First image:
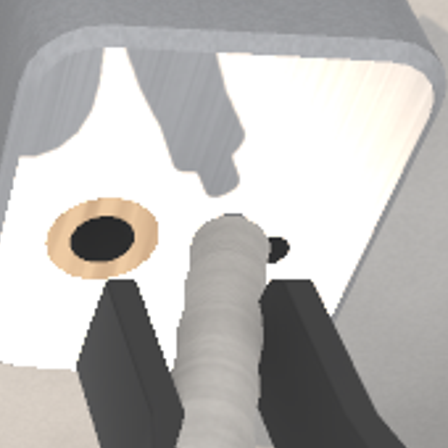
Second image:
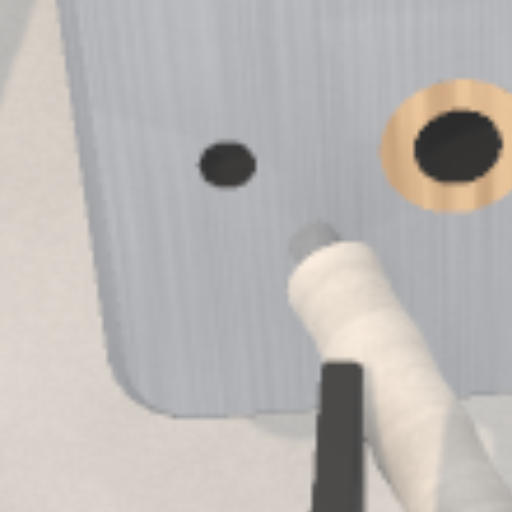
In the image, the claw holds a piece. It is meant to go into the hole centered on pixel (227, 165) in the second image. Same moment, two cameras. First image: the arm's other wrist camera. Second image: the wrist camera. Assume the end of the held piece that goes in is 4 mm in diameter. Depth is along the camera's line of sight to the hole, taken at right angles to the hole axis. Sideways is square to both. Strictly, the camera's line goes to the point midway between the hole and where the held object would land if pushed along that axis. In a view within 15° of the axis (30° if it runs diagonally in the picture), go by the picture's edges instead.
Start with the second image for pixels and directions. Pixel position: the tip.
x=312, y=240
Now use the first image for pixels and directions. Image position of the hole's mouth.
x=268, y=250
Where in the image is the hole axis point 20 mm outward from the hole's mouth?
x=310, y=379
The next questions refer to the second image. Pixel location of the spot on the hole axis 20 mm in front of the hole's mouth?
x=240, y=318
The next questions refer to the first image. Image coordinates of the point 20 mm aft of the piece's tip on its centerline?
x=220, y=323
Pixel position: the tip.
x=232, y=227
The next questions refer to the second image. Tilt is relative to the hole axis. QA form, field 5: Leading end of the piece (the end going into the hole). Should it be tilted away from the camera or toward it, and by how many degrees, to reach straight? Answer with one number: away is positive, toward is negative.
10.4°
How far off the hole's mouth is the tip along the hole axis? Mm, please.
3 mm
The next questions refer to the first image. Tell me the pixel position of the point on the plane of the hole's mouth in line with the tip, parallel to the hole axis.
x=226, y=208
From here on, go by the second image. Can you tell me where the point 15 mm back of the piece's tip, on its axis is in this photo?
x=384, y=370
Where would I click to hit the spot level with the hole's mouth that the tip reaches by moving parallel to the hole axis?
x=309, y=217
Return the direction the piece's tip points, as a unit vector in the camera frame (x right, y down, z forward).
[-0.40, -0.71, 0.58]
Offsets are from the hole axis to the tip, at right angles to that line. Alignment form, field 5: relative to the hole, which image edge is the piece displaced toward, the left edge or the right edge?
Right edge
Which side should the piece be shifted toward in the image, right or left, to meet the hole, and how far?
Left, 6 mm
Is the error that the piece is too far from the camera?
Yes
